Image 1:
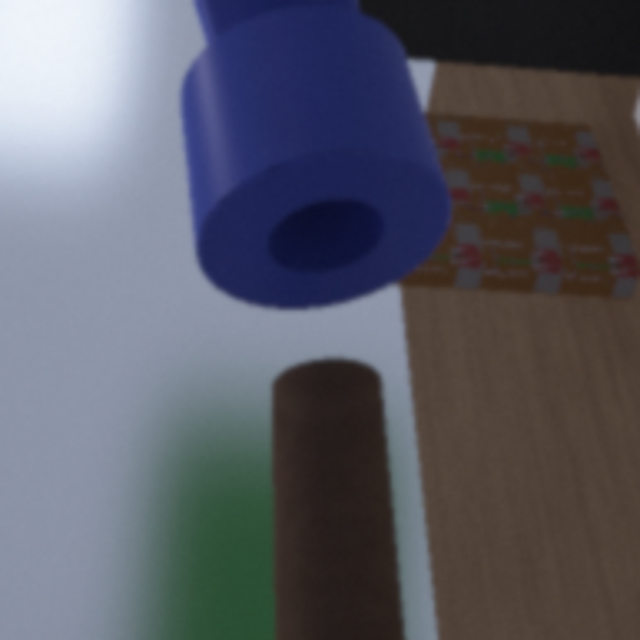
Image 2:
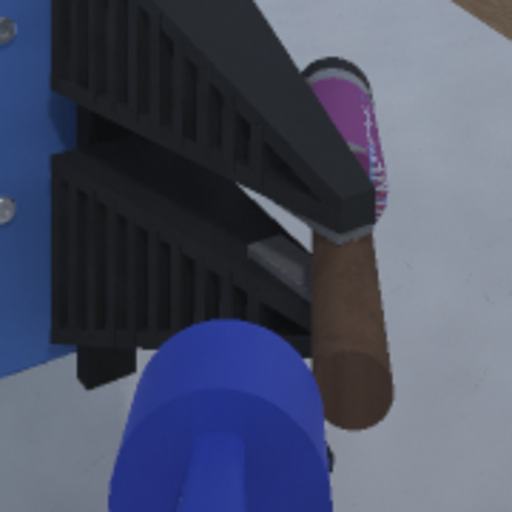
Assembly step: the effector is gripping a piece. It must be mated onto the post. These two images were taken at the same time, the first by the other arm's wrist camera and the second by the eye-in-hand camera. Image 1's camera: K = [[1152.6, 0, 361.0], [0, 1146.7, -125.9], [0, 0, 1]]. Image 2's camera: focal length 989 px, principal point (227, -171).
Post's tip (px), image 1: (327, 385)
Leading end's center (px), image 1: (326, 236)
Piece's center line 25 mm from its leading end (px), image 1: (279, 8)
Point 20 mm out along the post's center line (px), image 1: (315, 174)
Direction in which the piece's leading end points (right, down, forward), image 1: [0.20, 0.60, -0.77]
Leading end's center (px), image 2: (227, 417)
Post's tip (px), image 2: (352, 390)
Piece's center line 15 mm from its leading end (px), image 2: (219, 505)
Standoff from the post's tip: 5 mm
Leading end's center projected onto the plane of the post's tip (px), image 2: (231, 386)
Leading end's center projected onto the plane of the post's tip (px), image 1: (330, 300)
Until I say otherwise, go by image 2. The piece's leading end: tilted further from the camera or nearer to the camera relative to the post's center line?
Further
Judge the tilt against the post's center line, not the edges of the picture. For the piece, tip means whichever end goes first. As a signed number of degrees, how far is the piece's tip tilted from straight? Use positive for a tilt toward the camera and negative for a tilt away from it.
-7.2°
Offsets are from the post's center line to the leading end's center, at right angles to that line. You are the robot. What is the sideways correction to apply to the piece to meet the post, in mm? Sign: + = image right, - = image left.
+13 mm
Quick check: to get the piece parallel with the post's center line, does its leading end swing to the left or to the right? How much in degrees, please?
Right, 2.0°
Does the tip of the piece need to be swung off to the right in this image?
Yes.
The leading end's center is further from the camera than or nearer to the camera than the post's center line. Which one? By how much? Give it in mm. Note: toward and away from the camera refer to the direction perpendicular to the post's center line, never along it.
Further, 1 mm
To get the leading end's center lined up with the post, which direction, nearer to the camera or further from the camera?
Nearer
